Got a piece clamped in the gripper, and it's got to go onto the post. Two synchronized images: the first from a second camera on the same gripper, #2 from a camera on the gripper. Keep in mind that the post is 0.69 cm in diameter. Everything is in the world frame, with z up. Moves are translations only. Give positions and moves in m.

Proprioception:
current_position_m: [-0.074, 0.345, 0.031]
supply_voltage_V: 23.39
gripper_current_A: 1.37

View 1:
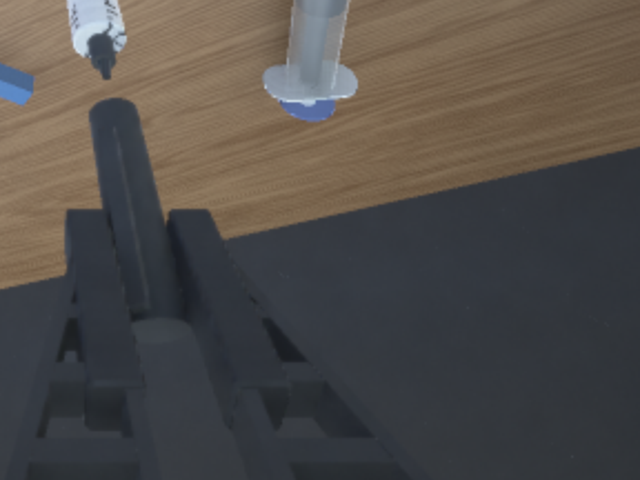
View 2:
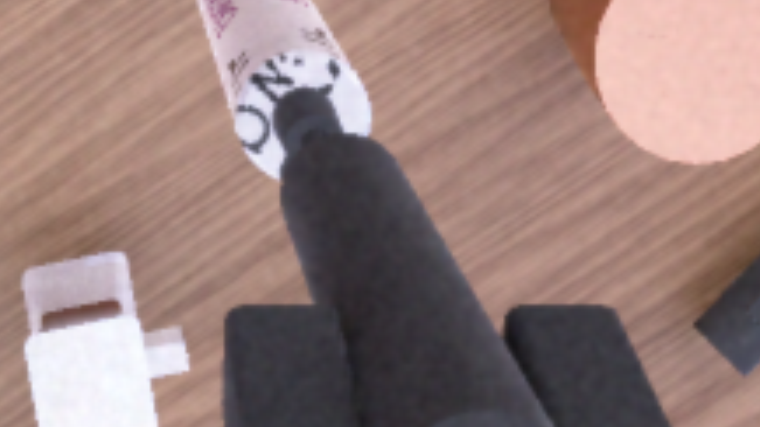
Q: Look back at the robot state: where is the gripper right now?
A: [-0.074, 0.345, 0.031]

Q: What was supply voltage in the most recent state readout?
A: 23.39 V
